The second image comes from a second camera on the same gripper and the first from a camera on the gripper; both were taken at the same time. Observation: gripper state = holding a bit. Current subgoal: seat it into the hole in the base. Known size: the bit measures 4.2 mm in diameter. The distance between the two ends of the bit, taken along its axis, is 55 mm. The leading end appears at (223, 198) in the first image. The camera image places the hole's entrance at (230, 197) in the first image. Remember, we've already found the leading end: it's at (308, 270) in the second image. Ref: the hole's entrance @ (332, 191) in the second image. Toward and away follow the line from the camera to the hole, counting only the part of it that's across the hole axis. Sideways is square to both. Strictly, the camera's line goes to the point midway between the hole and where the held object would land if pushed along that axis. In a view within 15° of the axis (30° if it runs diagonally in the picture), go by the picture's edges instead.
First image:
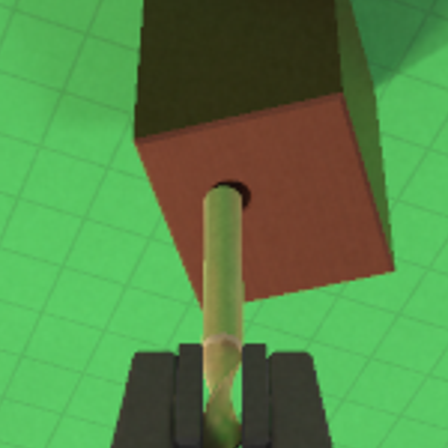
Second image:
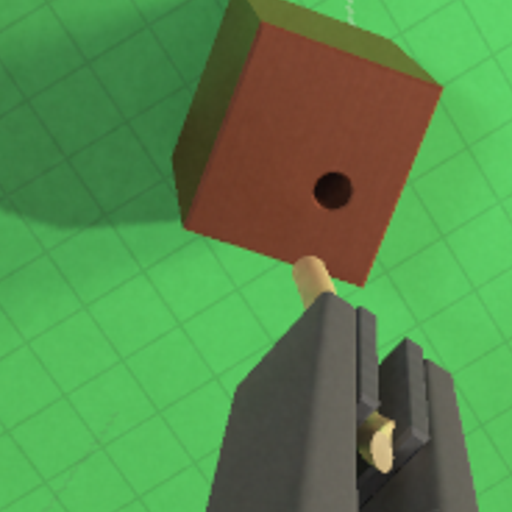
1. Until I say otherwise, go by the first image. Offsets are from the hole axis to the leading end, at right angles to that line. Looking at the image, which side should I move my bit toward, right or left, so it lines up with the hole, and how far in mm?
Right, 1 mm
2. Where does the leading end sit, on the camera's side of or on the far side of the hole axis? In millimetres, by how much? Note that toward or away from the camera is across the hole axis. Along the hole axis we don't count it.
9 mm to the camera's side
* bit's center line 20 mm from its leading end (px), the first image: (222, 319)
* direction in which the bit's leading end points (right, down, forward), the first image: [0.00, -0.64, 0.77]
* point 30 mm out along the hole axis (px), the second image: (369, 259)
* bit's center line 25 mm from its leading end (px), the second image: (336, 339)
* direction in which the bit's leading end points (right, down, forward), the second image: [-0.16, -0.25, 0.96]
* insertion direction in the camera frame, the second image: [-0.16, -0.25, 0.96]
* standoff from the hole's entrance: 11 mm
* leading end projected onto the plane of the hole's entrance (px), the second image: (298, 246)
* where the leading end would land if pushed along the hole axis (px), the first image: (224, 141)
